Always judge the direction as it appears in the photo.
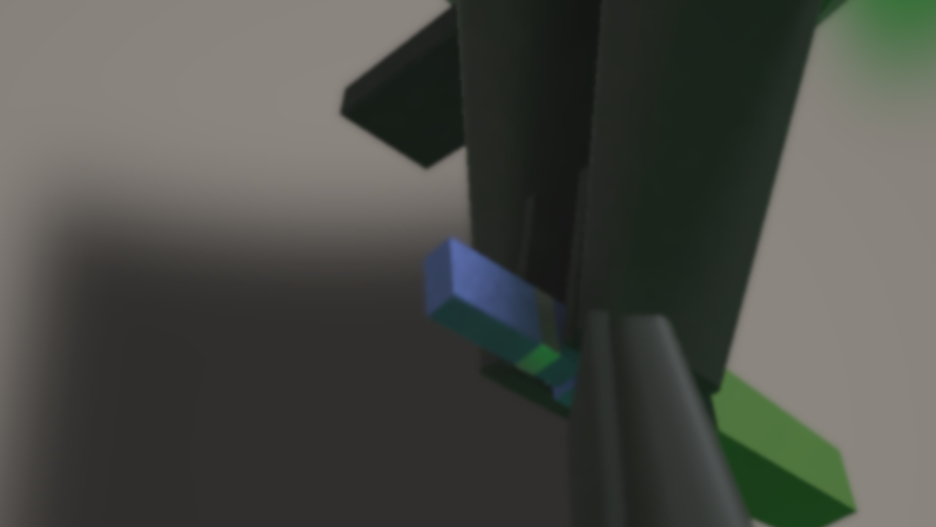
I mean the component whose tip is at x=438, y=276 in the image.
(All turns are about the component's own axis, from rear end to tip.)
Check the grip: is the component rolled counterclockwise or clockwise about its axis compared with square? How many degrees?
16° counterclockwise
